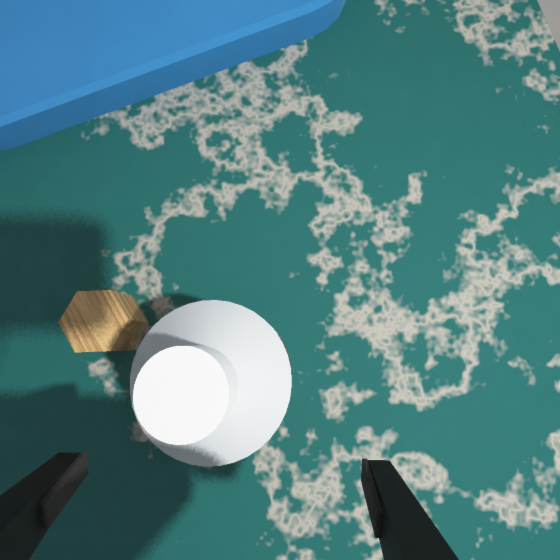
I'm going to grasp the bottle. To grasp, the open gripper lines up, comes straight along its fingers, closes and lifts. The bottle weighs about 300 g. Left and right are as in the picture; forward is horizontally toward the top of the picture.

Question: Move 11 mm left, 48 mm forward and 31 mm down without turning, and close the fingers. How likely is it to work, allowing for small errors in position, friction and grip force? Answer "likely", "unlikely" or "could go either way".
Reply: could go either way

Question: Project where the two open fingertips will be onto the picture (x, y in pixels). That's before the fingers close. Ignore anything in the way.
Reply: (105, 310) and (314, 314)

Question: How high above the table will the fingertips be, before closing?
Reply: 120 mm

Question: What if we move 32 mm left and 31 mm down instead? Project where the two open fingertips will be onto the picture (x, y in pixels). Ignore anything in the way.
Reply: (42, 439) and (261, 444)

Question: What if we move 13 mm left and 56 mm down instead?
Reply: (118, 426) and (308, 430)

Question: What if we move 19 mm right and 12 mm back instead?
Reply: (149, 504) and (428, 512)

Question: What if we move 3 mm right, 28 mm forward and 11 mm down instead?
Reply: (119, 366) and (362, 371)
